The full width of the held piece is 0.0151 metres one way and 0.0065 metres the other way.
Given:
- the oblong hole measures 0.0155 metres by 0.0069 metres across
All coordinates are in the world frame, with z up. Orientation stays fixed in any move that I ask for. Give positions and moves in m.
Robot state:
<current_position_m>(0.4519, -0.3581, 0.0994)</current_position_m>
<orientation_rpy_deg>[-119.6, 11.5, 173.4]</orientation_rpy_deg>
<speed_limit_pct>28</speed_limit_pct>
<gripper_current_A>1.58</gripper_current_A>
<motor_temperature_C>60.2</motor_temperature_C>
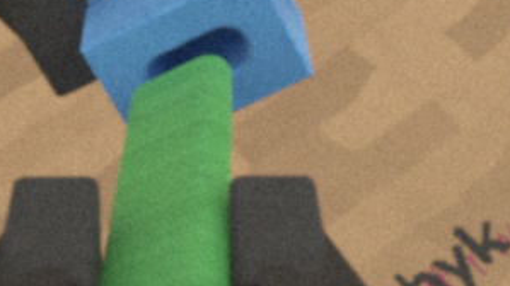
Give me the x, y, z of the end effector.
(0.4519, -0.3581, 0.0994)

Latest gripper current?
1.58 A
